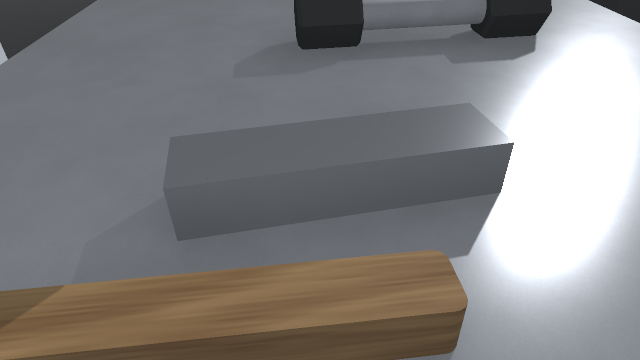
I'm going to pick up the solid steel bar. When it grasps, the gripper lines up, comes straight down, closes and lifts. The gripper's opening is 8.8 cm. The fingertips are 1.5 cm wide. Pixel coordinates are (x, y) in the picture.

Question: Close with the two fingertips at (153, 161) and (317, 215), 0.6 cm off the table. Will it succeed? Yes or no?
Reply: No
